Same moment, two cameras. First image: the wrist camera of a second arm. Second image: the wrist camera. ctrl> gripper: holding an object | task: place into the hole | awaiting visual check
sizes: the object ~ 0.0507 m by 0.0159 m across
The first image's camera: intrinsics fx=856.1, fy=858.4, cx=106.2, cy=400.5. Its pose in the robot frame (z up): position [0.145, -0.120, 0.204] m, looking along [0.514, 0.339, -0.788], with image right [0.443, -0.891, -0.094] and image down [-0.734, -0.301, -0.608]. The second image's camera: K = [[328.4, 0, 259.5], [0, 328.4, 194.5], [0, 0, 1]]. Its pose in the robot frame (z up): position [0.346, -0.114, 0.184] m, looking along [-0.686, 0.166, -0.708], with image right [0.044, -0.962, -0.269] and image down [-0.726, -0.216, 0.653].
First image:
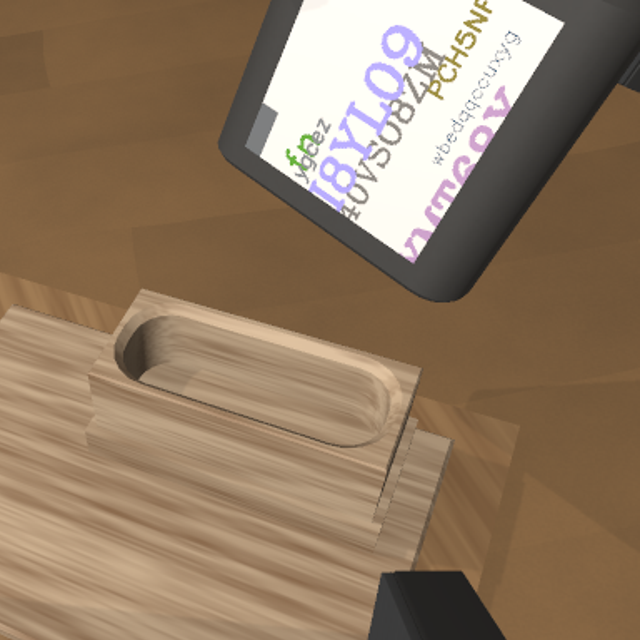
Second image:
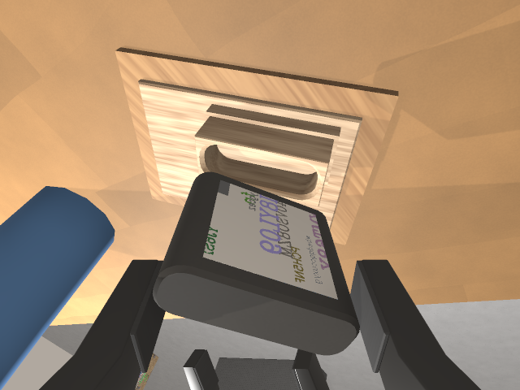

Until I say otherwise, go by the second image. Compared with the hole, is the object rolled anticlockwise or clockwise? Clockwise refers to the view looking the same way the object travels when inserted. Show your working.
Across its leading end, its midline runs from (195, 185) to (319, 229)
Matched to the hole, that would run from (192, 204) to (326, 212)
So it's rolled about 19° clockwise
=> Clockwise
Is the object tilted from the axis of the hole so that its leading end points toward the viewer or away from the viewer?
Away
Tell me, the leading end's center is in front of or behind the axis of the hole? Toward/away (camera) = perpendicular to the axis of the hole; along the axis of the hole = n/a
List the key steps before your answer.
The second image: leading end at (260, 208), hole at (258, 172)
The first image: leading end at (337, 214), hole at (252, 369)
Let g be the gap along the axis, d the offset away from the second image's camera, and s the offset to the right in the second image
s ≈ 6.5 mm
In the second image it looks 11.5 mm out along the axis: 0.66 g + 0.75 d - 0.02 s = 11.5
In the first image it looks 27.4 mm out along the axis: 0.64 g - 0.65 d - 0.41 s = 27.4
Solving: g = 33.1 mm, d = -13.6 mm
=> In front
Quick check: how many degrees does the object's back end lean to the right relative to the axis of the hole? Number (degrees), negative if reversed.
+11
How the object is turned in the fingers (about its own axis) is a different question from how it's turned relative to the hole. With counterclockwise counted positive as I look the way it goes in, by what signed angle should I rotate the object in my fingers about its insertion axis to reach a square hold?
23°
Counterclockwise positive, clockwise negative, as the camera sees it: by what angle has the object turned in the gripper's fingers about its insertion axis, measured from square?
-23°
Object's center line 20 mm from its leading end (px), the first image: (392, 108)
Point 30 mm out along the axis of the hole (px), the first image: (259, 258)
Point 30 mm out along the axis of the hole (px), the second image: (237, 218)
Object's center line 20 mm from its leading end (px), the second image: (260, 243)
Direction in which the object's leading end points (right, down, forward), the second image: [0.00, -0.50, 0.87]
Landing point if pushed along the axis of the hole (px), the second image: (280, 156)
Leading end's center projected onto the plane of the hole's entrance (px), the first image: (318, 342)
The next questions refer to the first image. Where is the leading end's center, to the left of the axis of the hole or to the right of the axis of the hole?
Right
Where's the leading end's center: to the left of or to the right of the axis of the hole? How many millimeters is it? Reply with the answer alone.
12.4 mm right
